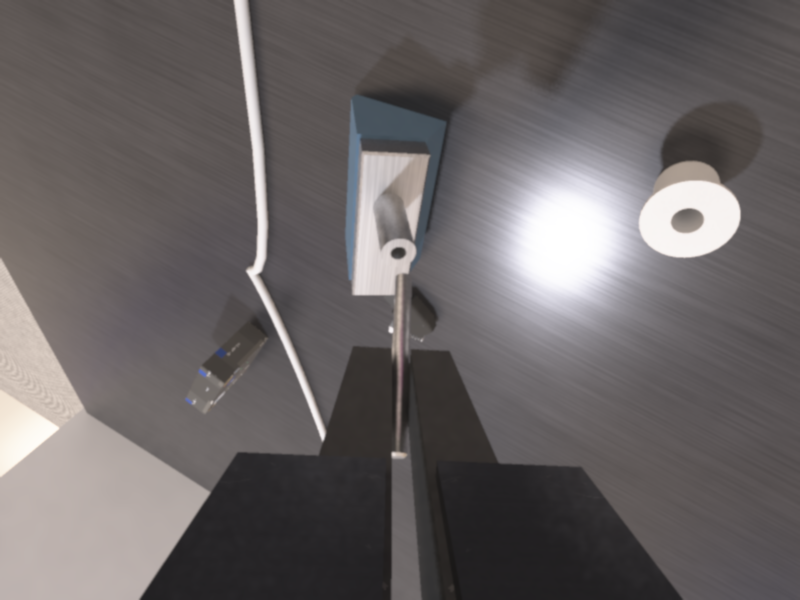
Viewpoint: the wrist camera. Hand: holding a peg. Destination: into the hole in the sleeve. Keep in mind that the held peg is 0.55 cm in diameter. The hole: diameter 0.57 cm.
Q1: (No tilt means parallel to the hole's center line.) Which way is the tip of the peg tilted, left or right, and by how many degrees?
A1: Right, 12 degrees
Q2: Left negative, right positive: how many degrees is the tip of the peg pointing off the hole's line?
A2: 12°
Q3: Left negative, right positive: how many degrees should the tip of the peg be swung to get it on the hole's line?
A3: -12°
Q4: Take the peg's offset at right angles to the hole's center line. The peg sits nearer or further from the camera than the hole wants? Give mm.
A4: Further, 0.9 mm.
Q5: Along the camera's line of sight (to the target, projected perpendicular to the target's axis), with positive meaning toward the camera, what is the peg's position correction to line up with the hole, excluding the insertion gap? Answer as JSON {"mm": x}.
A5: {"mm": 0.9}
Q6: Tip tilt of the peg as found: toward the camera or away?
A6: As found, the tip is tilted 14° toward the camera.
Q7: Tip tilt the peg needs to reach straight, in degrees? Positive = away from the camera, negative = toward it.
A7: +14°
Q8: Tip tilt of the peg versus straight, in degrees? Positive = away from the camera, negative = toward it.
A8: -14°
